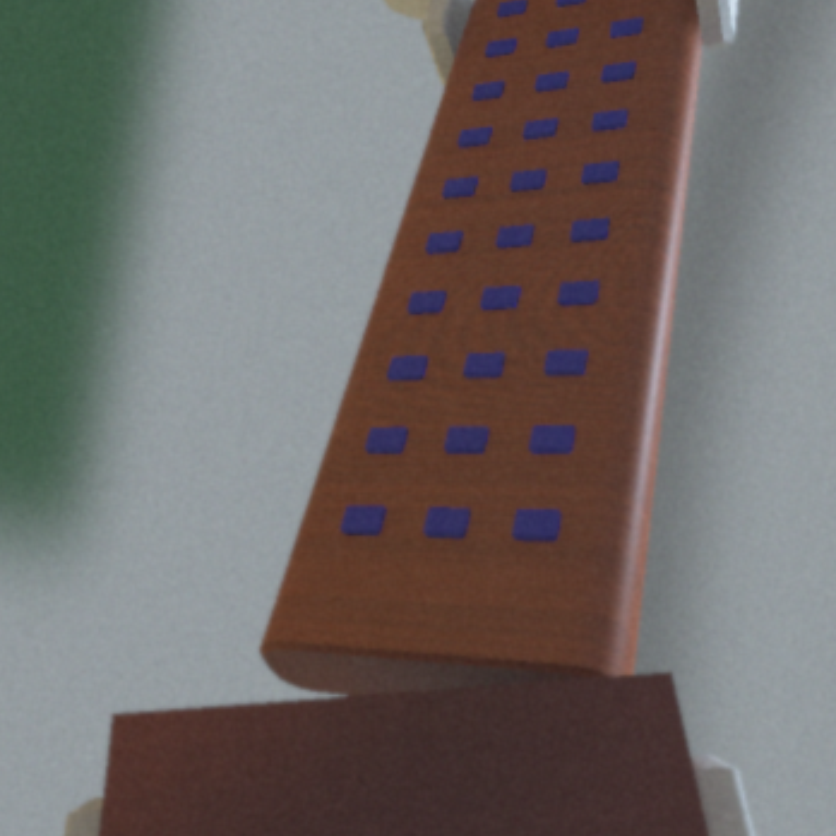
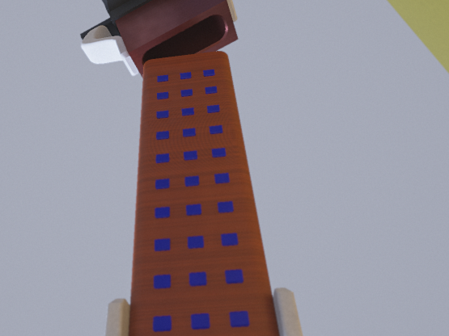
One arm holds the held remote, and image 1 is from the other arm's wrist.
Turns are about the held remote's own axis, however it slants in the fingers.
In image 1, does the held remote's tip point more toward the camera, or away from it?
Toward
